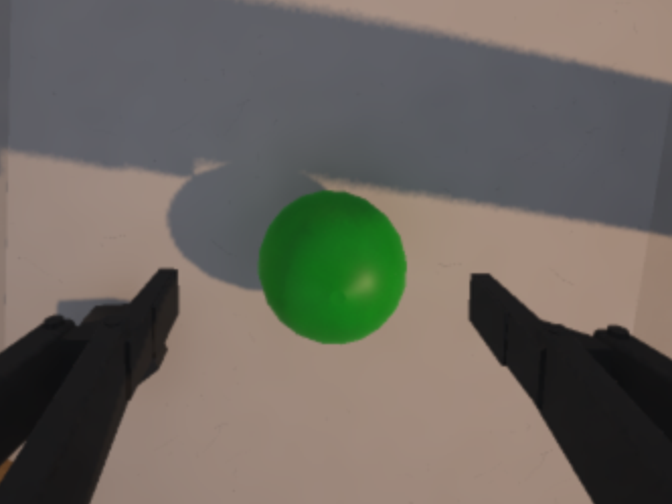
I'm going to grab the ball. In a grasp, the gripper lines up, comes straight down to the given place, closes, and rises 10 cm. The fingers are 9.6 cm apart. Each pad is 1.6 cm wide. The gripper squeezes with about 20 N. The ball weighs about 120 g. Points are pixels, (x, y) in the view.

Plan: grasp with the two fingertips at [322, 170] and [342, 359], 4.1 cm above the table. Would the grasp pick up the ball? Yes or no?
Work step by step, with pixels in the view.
Way in: clear.
The fingers overlap it by 3.1 cm from their tips.
Width at the pads: 7.1 cm
Once gripped, the pads press on it about 10° from head-on.
Weight: about 120 g
Center of mass: [331, 264], 0.0 cm horizontally from the middle of where it's gripped
The pads can hold that.
Answer: Yes
